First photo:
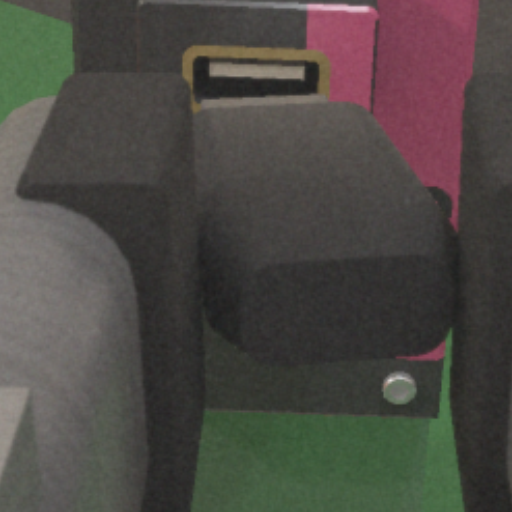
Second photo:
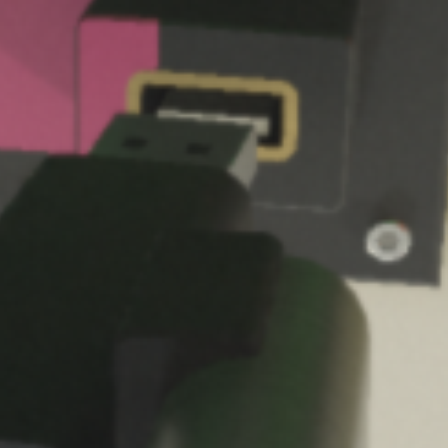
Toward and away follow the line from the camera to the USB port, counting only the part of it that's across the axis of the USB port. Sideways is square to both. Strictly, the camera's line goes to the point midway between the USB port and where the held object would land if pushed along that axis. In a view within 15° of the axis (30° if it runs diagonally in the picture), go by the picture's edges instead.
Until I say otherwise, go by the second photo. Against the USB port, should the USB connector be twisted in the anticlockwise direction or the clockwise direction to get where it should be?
clockwise
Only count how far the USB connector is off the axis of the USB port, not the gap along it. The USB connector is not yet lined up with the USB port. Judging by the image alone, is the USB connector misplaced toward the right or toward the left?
Toward the left
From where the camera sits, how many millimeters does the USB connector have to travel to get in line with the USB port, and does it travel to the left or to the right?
1 mm, to the right
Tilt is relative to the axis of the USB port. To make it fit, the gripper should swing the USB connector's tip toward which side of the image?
Left
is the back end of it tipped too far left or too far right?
left
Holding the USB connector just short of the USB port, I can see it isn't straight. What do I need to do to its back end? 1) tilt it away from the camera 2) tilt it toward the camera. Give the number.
2
